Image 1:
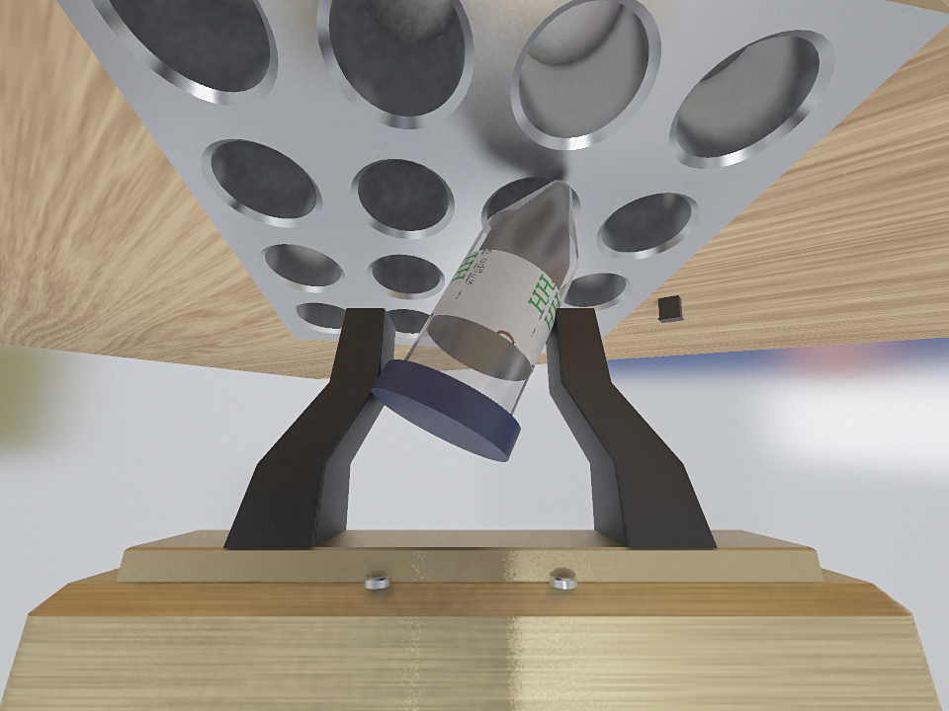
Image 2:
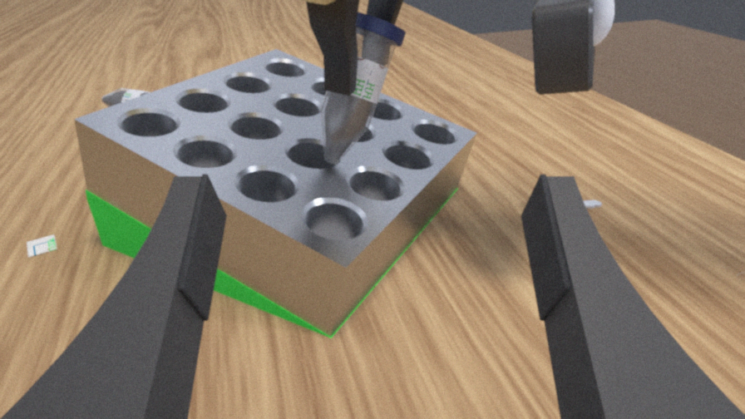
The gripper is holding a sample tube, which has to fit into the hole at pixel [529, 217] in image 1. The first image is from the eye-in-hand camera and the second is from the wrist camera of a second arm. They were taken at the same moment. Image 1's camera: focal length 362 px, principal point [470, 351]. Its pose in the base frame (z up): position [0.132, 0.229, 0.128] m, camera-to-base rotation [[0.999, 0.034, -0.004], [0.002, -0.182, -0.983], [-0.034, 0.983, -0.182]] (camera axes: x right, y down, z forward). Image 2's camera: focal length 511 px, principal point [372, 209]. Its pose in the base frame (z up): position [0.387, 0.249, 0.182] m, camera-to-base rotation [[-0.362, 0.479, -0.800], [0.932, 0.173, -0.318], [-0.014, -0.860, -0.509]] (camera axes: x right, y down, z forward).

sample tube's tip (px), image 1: [560, 190]
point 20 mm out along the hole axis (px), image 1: [534, 267]
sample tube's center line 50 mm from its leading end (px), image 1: [490, 325]
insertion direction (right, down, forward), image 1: [0.00, -0.92, 0.40]
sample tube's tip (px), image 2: [330, 162]
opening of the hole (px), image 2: [313, 152]
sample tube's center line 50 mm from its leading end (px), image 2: [359, 74]
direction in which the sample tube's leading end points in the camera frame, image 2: [-0.32, 0.93, 0.20]
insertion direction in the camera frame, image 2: [-0.19, 0.78, 0.59]
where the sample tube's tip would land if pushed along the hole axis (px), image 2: [330, 166]
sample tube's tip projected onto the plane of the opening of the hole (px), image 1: [559, 183]
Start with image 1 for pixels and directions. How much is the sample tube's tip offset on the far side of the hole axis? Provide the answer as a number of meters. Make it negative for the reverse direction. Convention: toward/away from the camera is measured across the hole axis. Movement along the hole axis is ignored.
-0.0115
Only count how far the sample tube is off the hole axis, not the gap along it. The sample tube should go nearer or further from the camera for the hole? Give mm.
Further, 11.5 mm.
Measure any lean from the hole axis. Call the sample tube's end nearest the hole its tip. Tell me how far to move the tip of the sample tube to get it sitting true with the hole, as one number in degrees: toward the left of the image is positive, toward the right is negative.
25°
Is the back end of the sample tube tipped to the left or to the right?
left
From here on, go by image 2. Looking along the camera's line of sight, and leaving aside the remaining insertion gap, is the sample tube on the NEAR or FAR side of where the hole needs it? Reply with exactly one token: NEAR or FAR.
NEAR
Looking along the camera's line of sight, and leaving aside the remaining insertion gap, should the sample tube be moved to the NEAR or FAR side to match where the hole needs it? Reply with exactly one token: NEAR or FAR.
FAR
